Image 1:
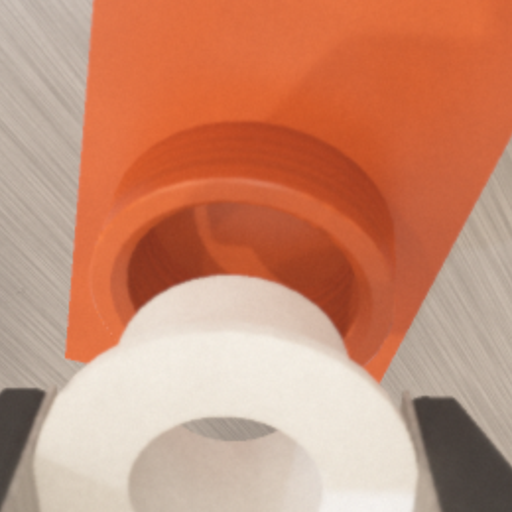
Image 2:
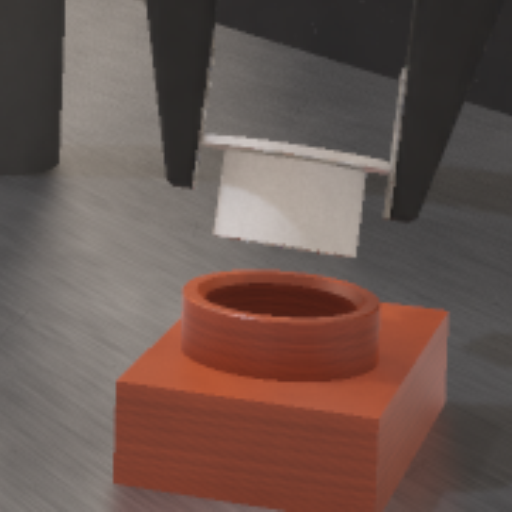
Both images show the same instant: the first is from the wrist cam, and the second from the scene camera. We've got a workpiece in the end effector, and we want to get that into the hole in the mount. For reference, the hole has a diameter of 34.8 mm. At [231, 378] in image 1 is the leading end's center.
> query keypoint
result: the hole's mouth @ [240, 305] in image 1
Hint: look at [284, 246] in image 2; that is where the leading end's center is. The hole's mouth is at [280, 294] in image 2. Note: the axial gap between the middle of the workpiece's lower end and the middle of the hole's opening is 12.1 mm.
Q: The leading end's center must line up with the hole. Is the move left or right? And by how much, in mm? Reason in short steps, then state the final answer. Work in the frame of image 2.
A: Leading end at [284, 246], hole at [280, 294]
Gap along the axis ≈ 12.1 mm
Pushed straight in, it lands at [282, 297]
Its miss has a component of 1.5 px right
Scale that way ≈ 4.4 px/mm
Offset = 1.5 / 4.4 = 0.3 mm
So: 0.3 mm left

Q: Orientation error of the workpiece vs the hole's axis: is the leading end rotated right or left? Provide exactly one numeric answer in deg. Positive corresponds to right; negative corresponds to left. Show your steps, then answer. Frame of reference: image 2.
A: Leading end at [284, 246]
20 mm back along its center line: [295, 160]
If it were straight, that would be at [287, 161]
The difference has a component of 8.0 px right
At about 4.42 px/mm, that's 8.0 / 4.42 = 1.8 mm
Its back end leans asin(1.8 / 20) = 5° that way, so its leading end points left
So: -5

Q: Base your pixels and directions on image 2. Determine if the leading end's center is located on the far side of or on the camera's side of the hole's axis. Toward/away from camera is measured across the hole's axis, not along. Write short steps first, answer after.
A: Image 2: leading end at [284, 246], hole at [280, 294]
Image 1: leading end at [231, 378], hole at [240, 305]
Let g be the gap along the axis, d the offset away from image 2's camera, and s the offset to the right in image 2
s ≈ 0.3 mm
In image 2 it looks 11.1 mm out along the axis: 0.97 g + 0.26 d = 11.1
In image 1 it looks 10.2 mm out along the axis: 0.71 g - 0.7 d - 0.08 s = 10.2
Solving: g = 12.1 mm, d = -2.4 mm
So: Camera's side

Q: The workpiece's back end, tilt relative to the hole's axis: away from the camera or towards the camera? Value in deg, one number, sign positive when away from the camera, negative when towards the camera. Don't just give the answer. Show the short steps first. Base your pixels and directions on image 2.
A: If it were straight, the workpiece would be seen about 76° from end-on
It's seen about 91° from end-on
Its back end leans 91 - 76 = 15° away from the camera, so its leading end points towards the camera
So: 15
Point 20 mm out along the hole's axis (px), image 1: [221, 413]
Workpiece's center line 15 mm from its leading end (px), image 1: [227, 450]
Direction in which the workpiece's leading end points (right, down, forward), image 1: [0.02, -0.50, 0.86]
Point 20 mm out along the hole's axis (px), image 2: [283, 210]
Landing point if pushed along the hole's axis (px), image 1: [242, 316]

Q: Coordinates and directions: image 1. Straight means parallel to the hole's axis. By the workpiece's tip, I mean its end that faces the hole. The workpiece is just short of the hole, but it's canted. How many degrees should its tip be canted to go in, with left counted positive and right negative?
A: -4°

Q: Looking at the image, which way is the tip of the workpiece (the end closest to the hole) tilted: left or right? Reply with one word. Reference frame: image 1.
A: left
